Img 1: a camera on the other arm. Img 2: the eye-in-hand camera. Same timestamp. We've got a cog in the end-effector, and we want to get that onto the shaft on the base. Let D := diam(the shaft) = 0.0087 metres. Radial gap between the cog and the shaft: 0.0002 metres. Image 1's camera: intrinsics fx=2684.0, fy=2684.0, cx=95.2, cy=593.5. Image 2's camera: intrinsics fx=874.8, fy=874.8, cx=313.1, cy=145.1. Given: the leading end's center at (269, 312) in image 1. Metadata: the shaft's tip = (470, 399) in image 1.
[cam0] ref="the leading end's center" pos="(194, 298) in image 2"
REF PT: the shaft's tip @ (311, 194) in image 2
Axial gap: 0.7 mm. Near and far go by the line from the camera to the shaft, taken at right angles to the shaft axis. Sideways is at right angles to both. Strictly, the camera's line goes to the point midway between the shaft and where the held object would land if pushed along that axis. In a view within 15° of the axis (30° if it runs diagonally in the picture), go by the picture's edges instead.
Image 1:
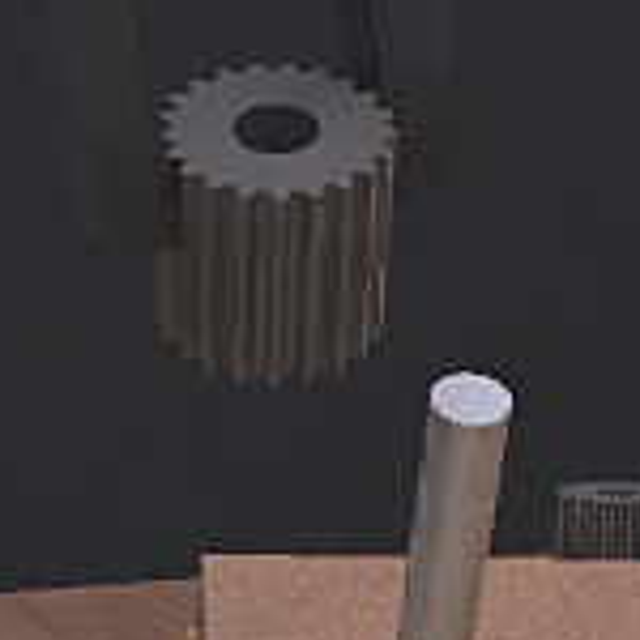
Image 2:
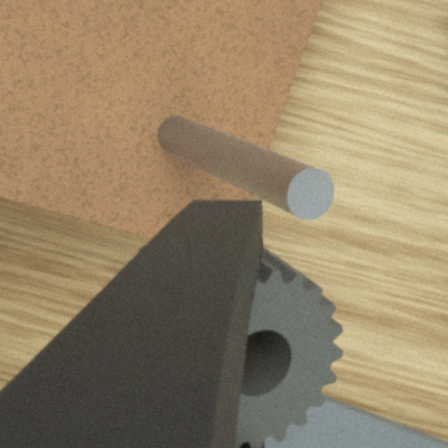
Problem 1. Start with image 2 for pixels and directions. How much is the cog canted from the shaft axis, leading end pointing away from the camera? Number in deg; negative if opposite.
-1
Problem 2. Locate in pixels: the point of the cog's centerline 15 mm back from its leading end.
(233, 336)
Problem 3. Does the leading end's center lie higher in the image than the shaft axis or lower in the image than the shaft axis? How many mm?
Lower, 23.5 mm
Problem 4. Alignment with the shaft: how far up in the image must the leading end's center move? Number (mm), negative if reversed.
23.5
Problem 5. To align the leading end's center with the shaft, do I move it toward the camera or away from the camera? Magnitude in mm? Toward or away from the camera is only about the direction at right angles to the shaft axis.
Away, 8.4 mm
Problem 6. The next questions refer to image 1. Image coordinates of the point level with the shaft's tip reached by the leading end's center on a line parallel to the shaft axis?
(269, 317)
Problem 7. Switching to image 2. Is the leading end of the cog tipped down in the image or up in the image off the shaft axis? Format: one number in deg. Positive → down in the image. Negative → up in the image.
-2
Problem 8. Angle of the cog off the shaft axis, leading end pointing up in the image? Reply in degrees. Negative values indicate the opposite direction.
2
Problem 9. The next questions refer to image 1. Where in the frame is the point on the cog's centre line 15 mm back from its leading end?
(273, 200)
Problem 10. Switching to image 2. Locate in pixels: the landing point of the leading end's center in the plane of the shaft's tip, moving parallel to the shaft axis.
(192, 297)
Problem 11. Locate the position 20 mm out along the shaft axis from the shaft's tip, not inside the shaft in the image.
(377, 223)
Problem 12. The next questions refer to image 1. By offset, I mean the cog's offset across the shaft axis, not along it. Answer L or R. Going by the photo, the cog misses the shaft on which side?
L
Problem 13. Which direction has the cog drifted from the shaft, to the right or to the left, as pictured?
It has drifted to the left.
